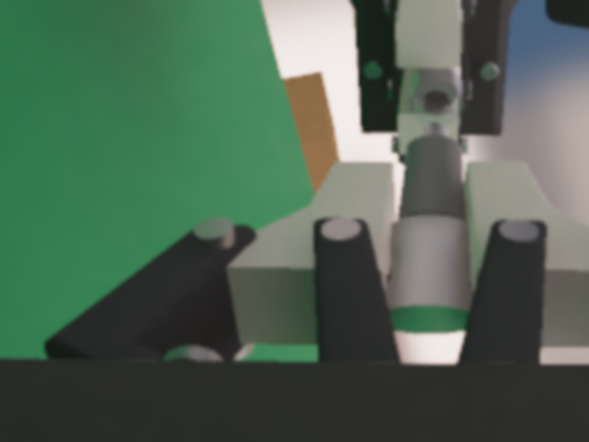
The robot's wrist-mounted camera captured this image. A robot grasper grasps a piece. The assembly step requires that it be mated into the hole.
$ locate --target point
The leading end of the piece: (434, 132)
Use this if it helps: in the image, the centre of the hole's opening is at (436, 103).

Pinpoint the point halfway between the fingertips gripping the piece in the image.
(429, 195)

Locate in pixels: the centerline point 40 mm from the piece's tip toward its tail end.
(429, 284)

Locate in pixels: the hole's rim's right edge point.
(450, 104)

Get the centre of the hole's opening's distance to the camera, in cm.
11.9 cm

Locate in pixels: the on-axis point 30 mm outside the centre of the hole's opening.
(435, 189)

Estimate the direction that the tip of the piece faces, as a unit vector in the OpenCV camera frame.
[0.03, -0.54, 0.84]

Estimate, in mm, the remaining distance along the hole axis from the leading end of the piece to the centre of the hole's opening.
5.8 mm

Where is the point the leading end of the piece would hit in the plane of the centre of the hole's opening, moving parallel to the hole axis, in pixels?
(434, 118)

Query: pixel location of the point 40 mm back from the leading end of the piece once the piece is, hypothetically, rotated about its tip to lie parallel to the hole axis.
(432, 275)

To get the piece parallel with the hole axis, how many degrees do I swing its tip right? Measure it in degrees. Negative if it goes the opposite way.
-0.7

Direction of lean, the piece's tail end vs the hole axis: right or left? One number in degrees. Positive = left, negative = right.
0.7

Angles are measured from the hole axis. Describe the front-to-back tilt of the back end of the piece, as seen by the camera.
Leaning away from the camera

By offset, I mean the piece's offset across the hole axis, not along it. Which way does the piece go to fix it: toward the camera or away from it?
Toward the camera, 2.9 mm.

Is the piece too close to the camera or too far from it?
Too far
